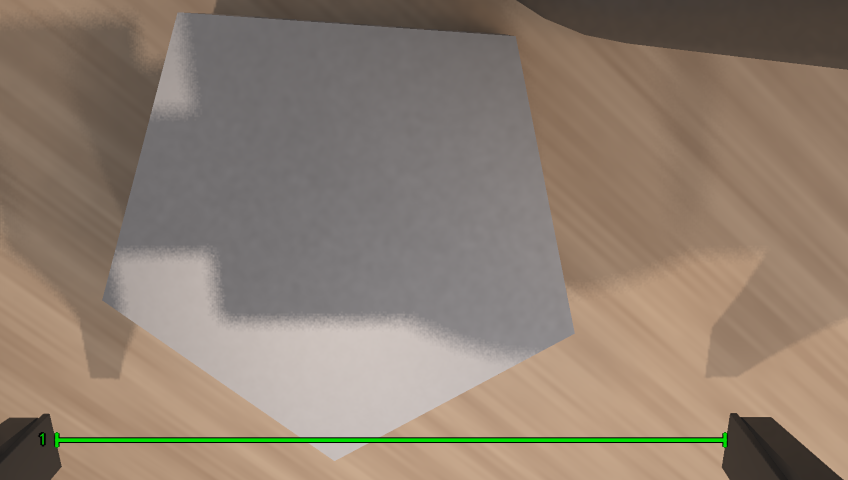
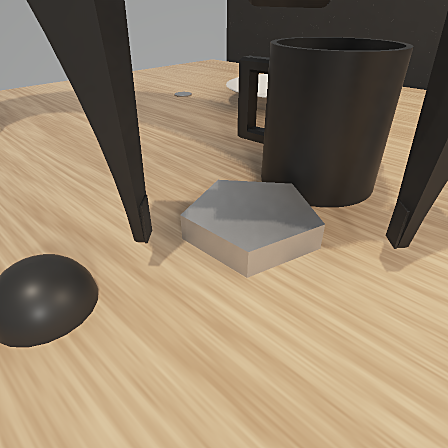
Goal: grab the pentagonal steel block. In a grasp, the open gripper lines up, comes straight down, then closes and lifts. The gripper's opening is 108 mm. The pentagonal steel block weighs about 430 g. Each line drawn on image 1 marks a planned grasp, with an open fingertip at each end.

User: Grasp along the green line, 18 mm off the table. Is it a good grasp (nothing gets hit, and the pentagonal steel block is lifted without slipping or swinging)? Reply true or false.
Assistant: false
